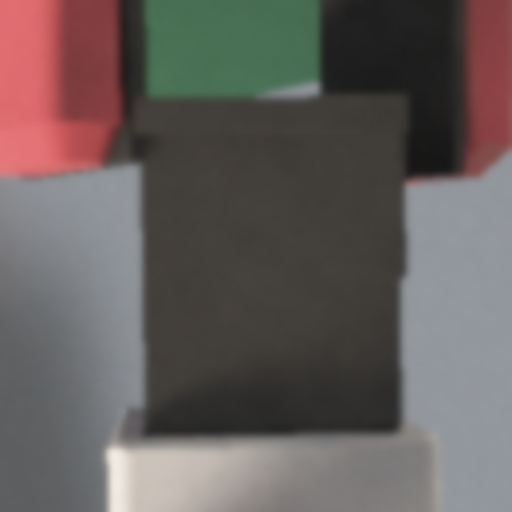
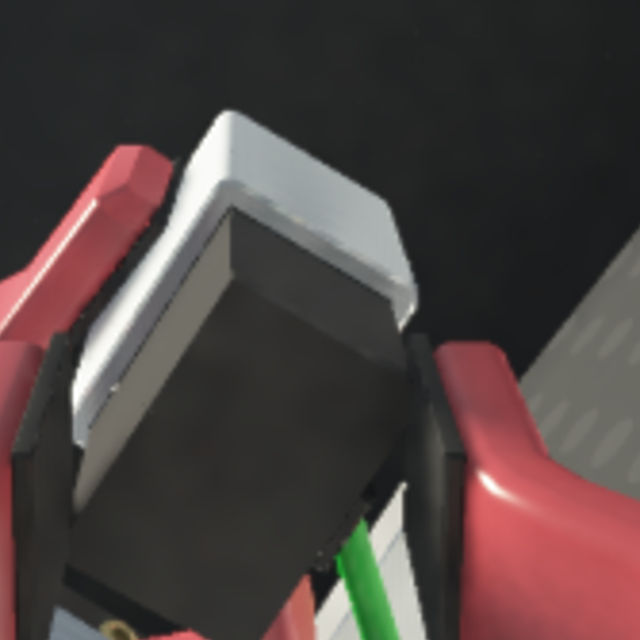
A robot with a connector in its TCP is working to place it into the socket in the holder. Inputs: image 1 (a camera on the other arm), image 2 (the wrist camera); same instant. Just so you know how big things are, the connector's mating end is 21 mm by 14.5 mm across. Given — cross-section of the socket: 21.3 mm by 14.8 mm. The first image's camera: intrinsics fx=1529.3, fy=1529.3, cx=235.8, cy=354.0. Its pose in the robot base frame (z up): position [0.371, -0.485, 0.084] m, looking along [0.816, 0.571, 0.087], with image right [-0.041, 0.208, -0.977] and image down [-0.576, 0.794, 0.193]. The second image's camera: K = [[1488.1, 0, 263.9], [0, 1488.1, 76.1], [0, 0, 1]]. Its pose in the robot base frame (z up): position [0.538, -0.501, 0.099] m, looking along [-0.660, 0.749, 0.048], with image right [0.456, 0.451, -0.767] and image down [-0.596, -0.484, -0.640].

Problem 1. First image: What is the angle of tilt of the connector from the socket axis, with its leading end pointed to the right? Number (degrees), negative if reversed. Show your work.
Leading end at (262, 417)
10 mm back along its center line: (260, 257)
If it were straight, that would be at (260, 257)
The difference has a component of 0.1 px to the right
At about 16.02 px/mm, that's 0.1 / 16.02 = 0.0 mm
Its back end leans asin(0.0 / 10) = 0° that way
So: 0
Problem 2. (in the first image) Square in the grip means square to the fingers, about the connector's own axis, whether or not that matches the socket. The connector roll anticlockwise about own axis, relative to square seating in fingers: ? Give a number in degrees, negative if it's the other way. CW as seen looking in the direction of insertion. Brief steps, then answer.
Across its leading end, its midline runs from (146, 419) to (377, 415)
Square in the fingers, that would run from (163, 424) to (353, 410)
So it's rolled about 31° clockwise
So: -31
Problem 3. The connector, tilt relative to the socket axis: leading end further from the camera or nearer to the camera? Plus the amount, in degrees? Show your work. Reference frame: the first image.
If it were straight, the connector would be seen about 85° from end-on
It's seen about 85° from end-on
Its back end leans 85 - 85 = 0°
So: 0°
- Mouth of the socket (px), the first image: (262, 419)
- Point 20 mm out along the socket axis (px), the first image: (257, 99)
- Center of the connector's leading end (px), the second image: (239, 365)
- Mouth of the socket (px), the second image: (239, 364)
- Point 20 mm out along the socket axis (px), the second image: (239, 483)
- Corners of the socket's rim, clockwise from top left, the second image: (230, 204), (393, 301), (248, 518), (87, 427)
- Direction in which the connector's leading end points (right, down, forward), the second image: [-0.01, -0.19, 0.98]
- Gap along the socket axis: 0.2 mm
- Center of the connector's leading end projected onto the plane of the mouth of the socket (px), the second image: (239, 364)
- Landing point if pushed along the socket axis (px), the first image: (262, 419)
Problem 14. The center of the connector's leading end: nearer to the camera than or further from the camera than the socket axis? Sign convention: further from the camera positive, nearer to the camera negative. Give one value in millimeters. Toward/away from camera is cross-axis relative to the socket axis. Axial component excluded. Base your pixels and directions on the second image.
0.0
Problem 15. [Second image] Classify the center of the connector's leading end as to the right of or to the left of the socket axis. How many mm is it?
0.0 mm
